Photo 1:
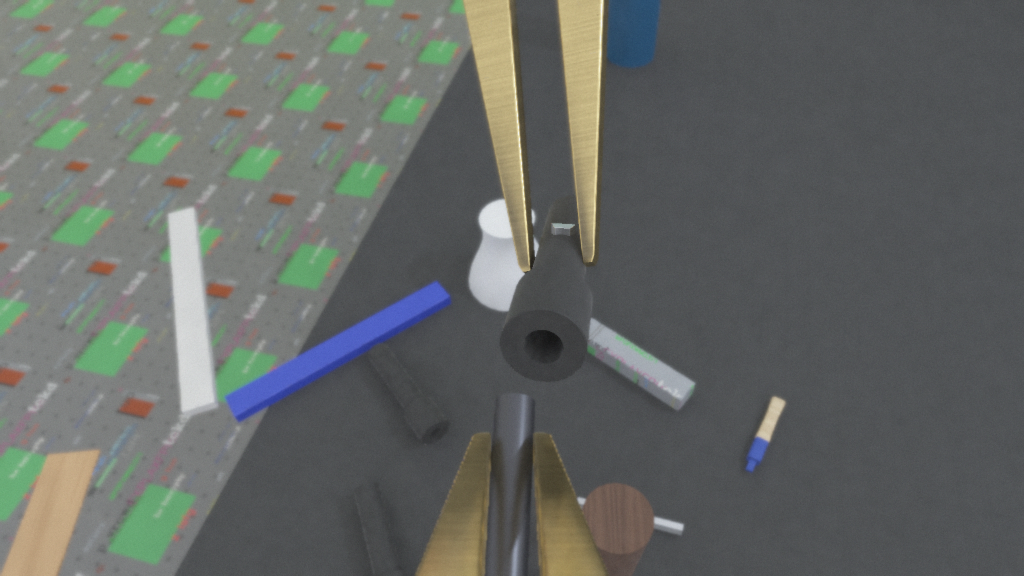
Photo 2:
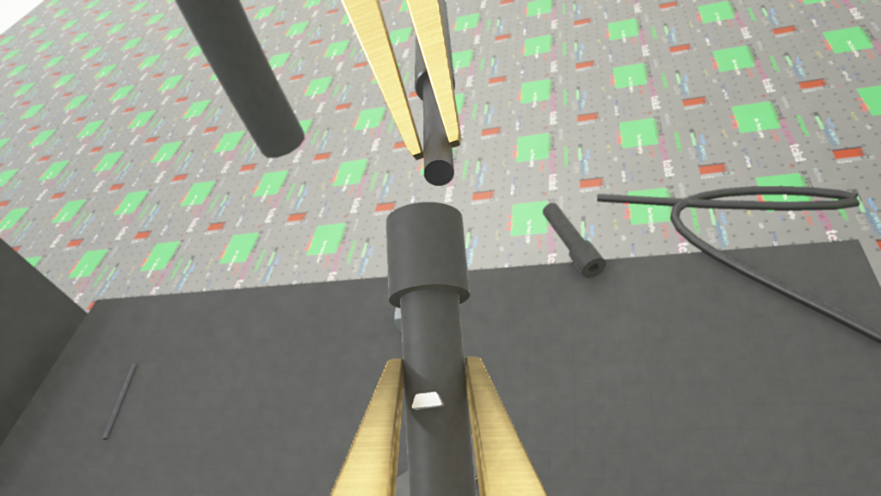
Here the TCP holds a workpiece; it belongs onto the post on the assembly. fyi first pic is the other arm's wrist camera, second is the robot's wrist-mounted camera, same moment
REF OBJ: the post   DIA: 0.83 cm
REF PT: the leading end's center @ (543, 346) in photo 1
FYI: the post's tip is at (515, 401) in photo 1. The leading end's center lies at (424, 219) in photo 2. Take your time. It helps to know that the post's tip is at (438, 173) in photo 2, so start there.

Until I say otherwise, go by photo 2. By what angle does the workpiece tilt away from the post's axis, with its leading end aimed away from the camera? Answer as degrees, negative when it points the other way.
-27
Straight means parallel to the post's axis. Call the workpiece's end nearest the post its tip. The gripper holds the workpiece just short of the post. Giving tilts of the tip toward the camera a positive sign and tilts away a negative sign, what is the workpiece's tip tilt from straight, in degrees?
+27°
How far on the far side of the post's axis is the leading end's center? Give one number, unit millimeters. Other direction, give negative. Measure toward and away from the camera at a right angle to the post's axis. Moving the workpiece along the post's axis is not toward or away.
4.3
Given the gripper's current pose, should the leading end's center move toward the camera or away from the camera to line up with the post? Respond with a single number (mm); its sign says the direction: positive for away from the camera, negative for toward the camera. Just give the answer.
-4.3
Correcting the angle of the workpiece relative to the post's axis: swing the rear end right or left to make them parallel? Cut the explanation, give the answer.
Left
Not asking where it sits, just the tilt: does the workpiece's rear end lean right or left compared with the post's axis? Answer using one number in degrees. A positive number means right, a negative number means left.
2
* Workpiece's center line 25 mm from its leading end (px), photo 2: (430, 313)
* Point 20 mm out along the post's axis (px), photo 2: (441, 217)
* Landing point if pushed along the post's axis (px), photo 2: (423, 187)
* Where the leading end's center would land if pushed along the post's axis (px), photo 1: (540, 409)
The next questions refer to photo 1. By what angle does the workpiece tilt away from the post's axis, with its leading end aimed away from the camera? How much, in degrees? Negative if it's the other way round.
-27
